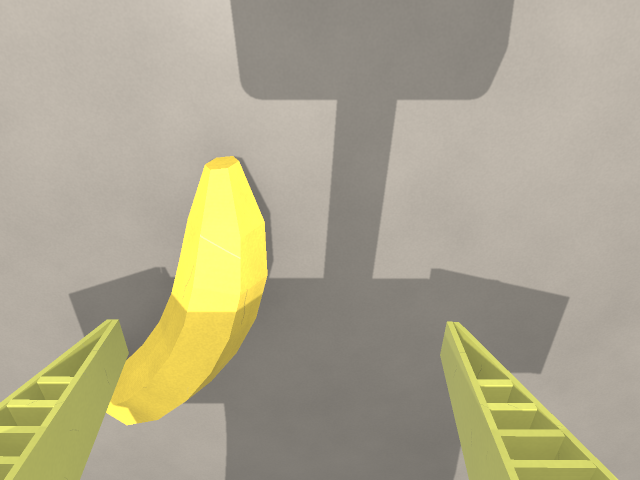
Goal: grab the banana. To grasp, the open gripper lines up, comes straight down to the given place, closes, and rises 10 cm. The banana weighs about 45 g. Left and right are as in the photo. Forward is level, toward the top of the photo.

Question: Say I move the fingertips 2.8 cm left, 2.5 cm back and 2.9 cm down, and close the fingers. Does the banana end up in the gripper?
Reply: Yes.

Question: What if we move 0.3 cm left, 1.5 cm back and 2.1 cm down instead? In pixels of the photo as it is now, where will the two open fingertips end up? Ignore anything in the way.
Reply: (147, 323) and (412, 324)

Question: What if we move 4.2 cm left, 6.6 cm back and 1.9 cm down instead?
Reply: (72, 426) and (299, 428)

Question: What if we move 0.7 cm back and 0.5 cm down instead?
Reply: (135, 341) and (435, 343)

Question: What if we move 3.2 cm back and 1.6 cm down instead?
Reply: (162, 371) and (419, 373)

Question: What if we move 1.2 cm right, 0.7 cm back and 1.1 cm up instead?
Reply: (162, 385) and (495, 387)
